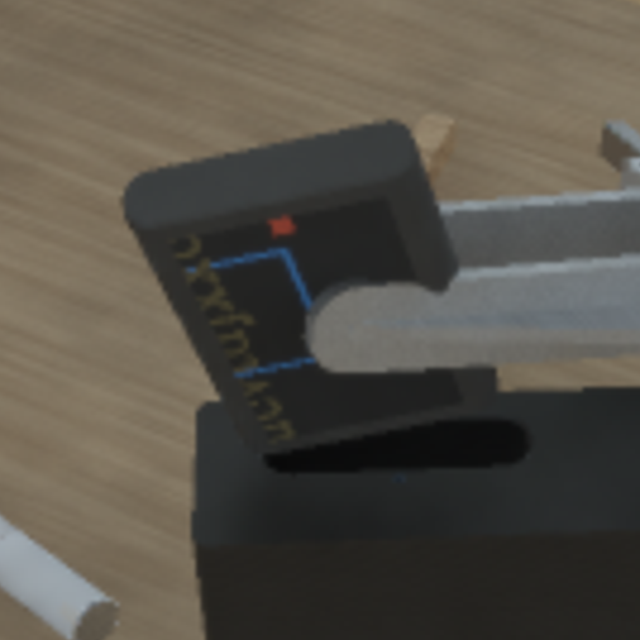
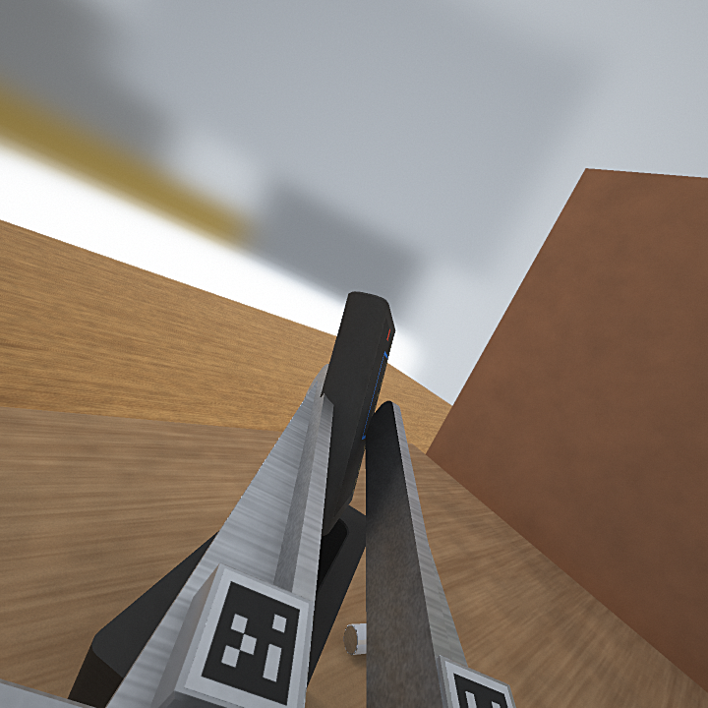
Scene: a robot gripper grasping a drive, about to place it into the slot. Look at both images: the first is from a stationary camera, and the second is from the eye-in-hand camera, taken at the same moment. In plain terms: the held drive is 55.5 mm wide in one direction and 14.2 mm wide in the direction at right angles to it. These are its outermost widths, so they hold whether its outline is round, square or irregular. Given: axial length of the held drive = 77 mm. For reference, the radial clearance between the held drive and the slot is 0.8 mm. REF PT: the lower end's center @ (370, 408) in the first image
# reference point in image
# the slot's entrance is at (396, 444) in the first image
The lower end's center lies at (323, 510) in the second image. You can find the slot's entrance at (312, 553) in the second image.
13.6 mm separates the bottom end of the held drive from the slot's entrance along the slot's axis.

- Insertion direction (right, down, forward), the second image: [-0.44, 0.88, 0.16]

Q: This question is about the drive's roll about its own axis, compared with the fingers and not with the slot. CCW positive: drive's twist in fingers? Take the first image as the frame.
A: -26°

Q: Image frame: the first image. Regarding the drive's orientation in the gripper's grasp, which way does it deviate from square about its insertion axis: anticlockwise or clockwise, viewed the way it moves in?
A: Clockwise
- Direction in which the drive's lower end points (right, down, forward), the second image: [-0.26, 0.96, -0.10]
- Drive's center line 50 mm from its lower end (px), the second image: (358, 380)

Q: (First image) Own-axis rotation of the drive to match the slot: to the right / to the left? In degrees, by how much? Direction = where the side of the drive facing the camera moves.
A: Left, 1°
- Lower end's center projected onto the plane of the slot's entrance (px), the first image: (373, 457)

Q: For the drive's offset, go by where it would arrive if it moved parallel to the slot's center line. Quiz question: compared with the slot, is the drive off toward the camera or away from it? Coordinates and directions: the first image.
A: Toward it

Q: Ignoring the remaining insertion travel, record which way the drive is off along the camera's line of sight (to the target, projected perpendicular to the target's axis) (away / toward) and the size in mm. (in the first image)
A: Toward, 4.0 mm
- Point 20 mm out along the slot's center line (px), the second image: (336, 507)

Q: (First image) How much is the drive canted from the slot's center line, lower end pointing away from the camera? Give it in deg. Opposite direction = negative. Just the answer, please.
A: 14

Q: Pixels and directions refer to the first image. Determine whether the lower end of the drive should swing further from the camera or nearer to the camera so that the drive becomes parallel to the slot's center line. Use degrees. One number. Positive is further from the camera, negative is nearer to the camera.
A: -14
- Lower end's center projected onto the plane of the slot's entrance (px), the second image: (308, 539)
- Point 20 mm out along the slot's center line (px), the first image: (393, 371)

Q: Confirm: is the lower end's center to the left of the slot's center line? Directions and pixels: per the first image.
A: Yes

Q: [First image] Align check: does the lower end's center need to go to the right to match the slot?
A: Yes
